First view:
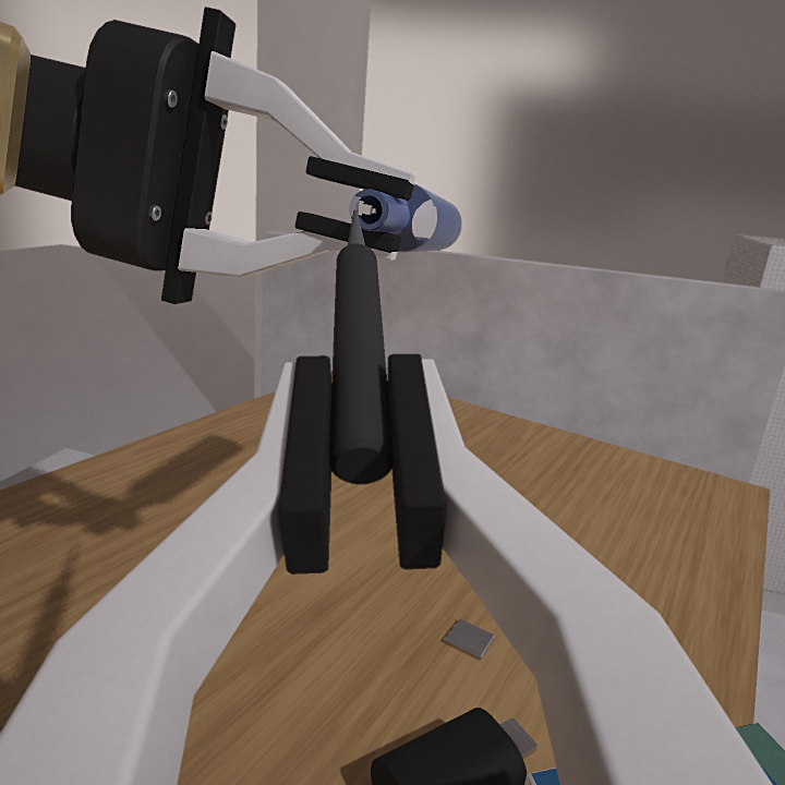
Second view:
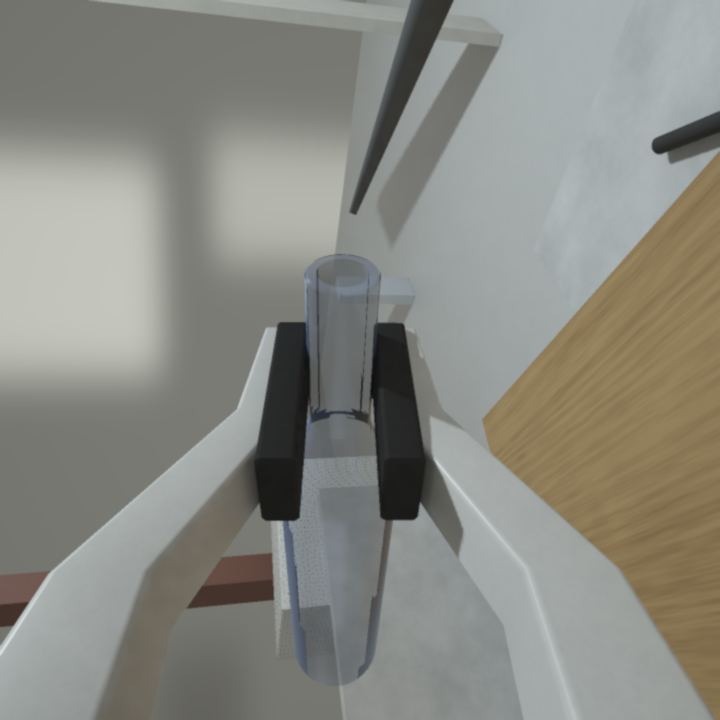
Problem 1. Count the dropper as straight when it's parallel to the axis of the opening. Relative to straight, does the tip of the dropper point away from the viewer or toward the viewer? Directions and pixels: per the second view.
toward

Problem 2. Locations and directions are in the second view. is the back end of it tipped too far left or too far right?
right

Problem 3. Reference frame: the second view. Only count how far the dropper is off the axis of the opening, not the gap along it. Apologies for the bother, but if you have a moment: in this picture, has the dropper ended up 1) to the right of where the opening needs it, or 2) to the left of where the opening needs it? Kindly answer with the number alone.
1

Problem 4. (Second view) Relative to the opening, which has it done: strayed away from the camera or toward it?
toward
